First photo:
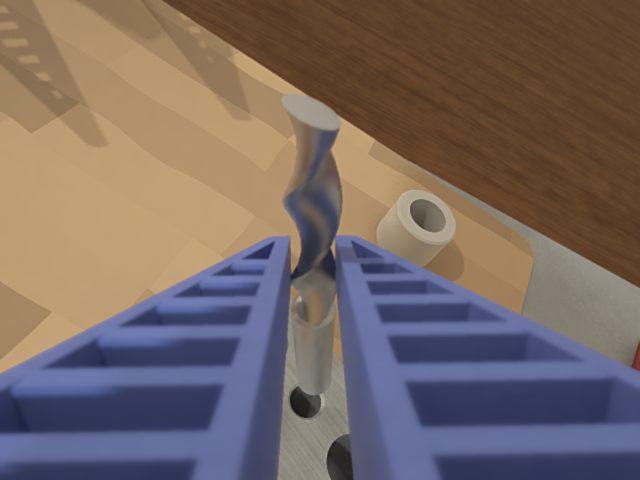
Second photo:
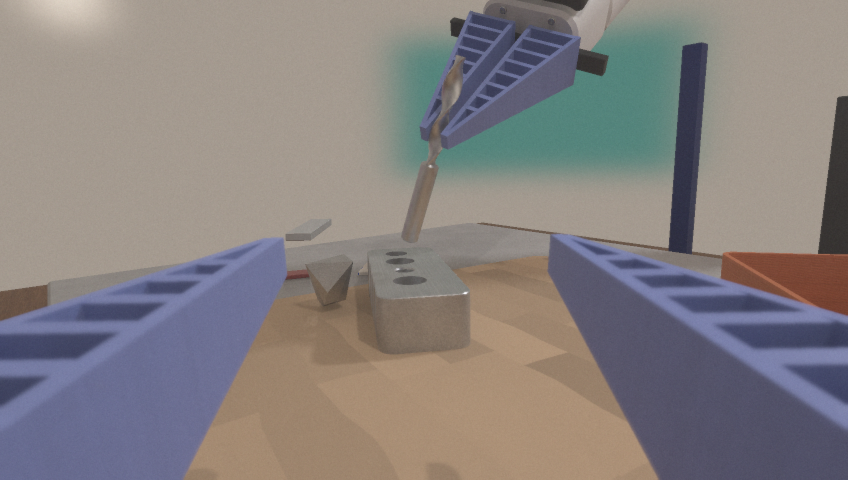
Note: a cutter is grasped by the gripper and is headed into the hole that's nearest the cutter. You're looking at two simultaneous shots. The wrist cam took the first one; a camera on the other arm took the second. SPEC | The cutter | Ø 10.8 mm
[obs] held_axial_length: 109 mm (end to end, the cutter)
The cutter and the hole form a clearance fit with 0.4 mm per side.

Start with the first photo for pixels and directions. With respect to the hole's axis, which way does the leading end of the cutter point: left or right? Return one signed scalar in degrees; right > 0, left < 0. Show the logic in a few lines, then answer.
Leading end at (314, 379)
50 mm back along its center line: (313, 304)
If it were straight, that would be at (384, 311)
The difference has a component of 66.7 px left
At about 3.91 px/mm, that's 66.7 / 3.91 = 17.1 mm
Its tail end leans asin(17.1 / 50) = 20° that way, so its leading end points right
Final answer: 20
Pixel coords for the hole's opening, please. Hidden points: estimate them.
(306, 400)
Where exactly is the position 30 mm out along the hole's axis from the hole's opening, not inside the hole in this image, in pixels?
(338, 370)
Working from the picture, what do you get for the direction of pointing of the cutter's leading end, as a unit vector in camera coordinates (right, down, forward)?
[0.00, 0.57, 0.82]
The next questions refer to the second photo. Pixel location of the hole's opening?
(404, 269)
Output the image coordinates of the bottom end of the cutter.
(408, 240)
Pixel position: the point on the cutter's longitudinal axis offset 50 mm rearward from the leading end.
(430, 162)
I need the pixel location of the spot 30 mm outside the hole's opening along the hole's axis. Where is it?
(403, 222)
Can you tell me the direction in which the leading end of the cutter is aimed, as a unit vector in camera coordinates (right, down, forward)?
[-0.27, 0.90, 0.35]
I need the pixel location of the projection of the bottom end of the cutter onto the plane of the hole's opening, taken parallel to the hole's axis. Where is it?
(409, 270)
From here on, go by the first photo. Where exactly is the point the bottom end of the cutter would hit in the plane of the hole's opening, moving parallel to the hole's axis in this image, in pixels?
(295, 398)
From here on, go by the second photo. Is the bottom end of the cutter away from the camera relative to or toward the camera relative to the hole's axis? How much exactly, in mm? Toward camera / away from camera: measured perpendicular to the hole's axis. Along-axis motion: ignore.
toward, 2.6 mm
